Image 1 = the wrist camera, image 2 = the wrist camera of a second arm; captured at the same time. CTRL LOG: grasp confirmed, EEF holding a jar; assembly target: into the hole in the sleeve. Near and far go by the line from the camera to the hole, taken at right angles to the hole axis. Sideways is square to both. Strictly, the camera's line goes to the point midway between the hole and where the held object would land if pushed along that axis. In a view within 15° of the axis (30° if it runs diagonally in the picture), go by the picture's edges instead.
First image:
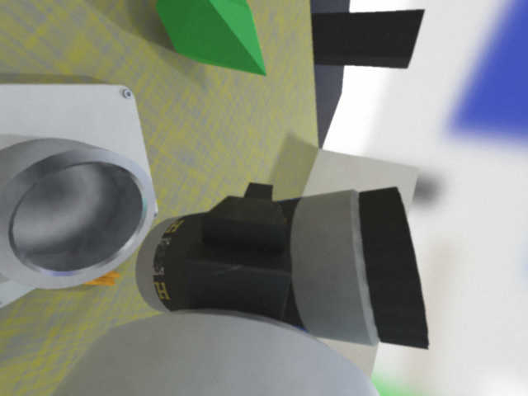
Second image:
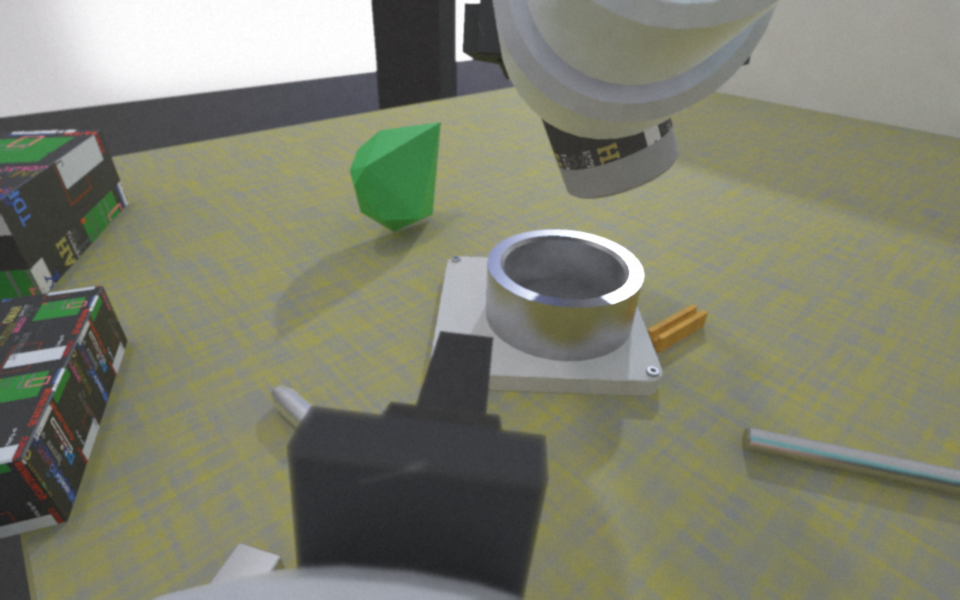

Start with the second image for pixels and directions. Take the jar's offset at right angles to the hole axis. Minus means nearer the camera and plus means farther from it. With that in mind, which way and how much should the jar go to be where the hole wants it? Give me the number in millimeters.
-21 mm
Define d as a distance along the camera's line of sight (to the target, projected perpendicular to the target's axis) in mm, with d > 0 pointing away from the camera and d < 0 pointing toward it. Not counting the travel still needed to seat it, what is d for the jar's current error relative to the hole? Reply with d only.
21
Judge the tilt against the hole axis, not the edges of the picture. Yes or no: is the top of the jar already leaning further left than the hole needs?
yes
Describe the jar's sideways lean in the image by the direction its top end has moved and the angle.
Left, 25°
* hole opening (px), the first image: (94, 219)
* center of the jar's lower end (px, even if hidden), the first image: (178, 261)
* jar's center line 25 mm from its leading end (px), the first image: (209, 261)
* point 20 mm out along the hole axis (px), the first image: (117, 230)
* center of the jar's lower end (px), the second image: (621, 174)
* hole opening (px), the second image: (564, 263)
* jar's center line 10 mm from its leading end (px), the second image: (616, 155)
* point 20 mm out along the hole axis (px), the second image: (568, 228)
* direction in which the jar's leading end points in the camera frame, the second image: [0.39, 0.81, 0.43]
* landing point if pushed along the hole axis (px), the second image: (607, 250)
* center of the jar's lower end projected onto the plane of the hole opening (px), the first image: (131, 237)
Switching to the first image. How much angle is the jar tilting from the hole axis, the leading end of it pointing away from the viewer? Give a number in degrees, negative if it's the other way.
19
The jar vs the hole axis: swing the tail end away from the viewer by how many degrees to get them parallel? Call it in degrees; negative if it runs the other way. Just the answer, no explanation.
19
